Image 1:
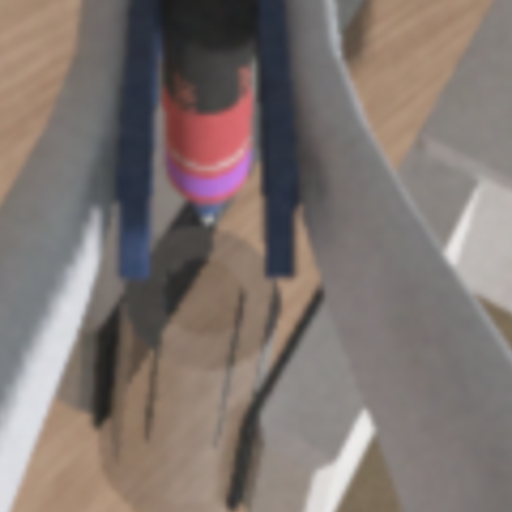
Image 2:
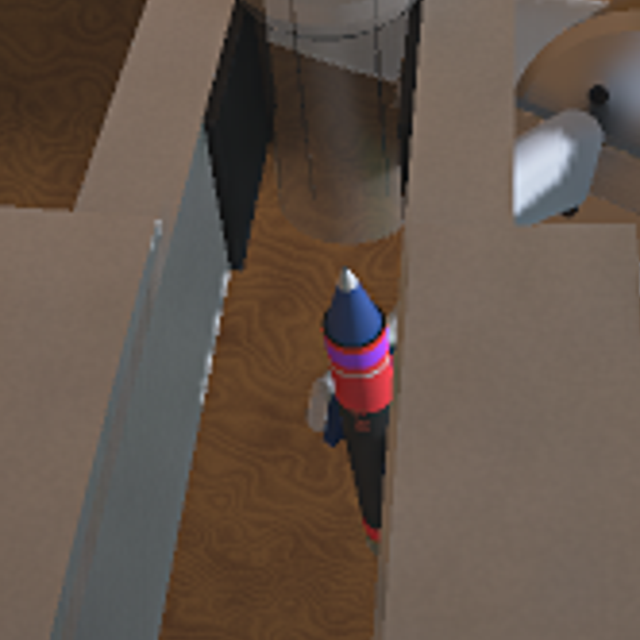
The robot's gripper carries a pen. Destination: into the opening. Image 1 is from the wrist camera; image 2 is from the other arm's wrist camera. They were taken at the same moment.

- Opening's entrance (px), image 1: (202, 296)
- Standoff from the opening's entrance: 12.7 mm
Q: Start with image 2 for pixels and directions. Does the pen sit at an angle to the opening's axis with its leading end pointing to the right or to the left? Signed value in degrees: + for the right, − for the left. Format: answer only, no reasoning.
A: -2
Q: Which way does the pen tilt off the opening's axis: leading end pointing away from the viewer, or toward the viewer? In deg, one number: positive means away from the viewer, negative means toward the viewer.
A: -10
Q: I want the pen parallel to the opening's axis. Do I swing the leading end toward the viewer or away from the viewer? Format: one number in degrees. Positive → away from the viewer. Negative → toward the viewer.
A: 10
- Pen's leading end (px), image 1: (206, 219)
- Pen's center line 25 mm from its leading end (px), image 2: (360, 361)
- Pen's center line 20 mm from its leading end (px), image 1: (207, 136)
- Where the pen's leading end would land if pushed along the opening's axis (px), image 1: (197, 280)
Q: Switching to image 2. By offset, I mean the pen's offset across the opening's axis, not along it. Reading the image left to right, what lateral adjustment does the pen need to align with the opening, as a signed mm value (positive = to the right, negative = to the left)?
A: +1.8 mm
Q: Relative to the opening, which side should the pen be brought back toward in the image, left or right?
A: Right
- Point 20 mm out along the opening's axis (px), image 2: (360, 297)
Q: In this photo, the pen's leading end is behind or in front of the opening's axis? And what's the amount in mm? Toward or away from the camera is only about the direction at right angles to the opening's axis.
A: 1.2 mm in front
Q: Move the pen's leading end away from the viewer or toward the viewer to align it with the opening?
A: Away
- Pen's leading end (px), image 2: (345, 269)
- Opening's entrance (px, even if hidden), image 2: (350, 194)
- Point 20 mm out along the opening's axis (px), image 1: (217, 197)
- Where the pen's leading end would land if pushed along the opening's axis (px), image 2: (337, 201)
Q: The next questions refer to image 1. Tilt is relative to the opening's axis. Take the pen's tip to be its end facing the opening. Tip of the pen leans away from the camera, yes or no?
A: Yes
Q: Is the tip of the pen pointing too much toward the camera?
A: No
